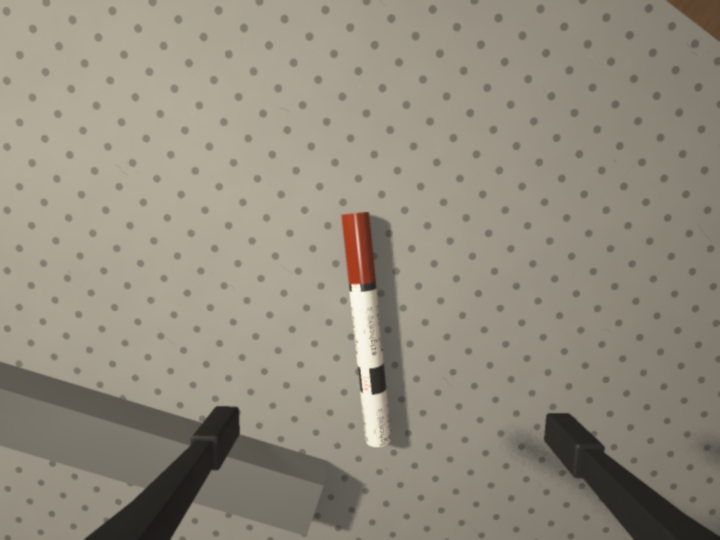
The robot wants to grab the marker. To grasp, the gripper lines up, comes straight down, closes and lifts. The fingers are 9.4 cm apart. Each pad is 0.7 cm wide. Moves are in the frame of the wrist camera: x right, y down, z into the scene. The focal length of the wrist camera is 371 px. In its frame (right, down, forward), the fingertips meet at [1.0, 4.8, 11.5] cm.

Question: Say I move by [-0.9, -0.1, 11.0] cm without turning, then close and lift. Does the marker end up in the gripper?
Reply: Yes.

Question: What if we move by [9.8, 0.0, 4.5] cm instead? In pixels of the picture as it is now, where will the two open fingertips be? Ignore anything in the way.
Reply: [500, 378] and [719, 382]

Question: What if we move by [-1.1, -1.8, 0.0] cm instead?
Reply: [205, 361] and [509, 367]

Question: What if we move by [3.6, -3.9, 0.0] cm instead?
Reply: [357, 293] and [662, 299]

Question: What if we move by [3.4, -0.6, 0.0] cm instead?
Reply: [351, 401] and [655, 407]

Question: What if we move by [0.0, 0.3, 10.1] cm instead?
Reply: [296, 355] and [457, 358]

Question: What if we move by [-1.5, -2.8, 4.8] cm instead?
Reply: [240, 312] and [455, 316]

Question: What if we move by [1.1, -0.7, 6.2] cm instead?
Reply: [304, 353] and [502, 357]
